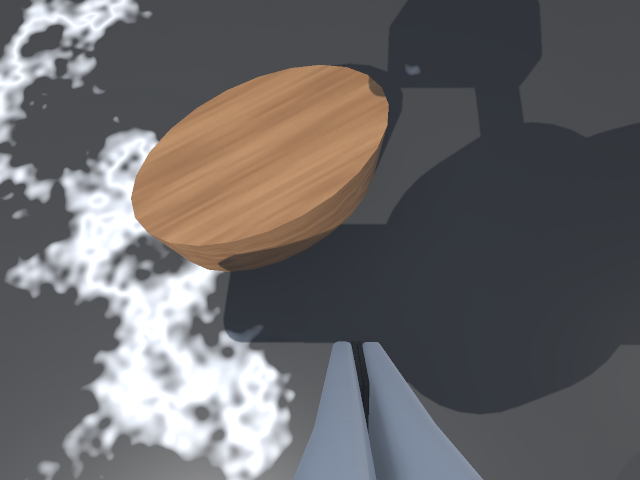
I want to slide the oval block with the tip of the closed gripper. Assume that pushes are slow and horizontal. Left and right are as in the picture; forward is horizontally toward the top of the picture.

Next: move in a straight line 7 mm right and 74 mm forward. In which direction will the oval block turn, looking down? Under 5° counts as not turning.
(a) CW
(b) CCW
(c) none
b
